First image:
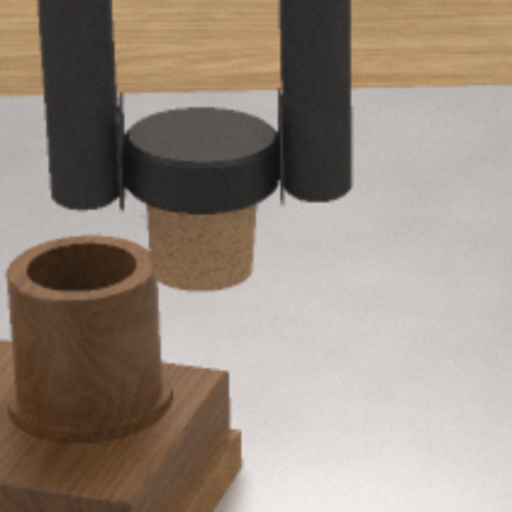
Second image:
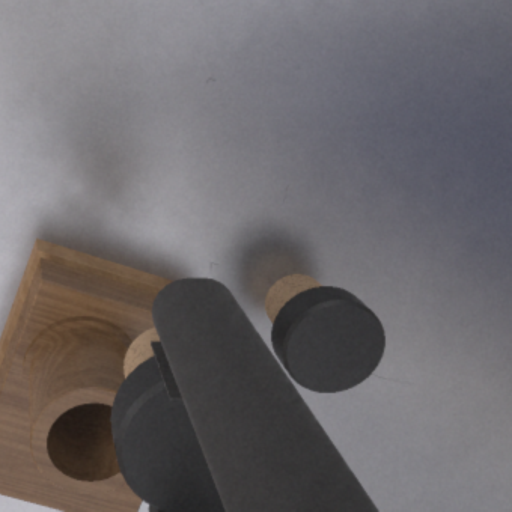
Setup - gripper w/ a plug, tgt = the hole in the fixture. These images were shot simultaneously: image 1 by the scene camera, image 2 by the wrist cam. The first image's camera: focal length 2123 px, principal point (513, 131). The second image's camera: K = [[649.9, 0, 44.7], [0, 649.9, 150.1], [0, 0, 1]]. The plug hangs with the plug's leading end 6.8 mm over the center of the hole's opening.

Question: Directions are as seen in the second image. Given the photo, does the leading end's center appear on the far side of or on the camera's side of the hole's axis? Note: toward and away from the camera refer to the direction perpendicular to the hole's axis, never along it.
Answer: camera's side
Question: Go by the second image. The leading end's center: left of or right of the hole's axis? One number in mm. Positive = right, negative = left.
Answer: 21.8
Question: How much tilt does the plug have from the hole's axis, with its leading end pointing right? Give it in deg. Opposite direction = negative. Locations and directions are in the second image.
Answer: 0
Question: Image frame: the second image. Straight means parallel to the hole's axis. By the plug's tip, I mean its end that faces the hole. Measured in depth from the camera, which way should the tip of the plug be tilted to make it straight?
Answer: Toward the camera
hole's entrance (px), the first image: (81, 266)
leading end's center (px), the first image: (201, 269)
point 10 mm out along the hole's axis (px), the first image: (79, 223)
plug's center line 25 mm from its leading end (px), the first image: (202, 153)
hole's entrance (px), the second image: (92, 442)
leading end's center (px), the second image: (167, 365)
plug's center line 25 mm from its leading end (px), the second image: (193, 435)
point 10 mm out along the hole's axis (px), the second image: (96, 472)
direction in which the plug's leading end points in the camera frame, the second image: [-0.01, -0.20, 0.98]
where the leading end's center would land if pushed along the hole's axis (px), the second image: (161, 349)
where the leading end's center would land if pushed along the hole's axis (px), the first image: (202, 299)
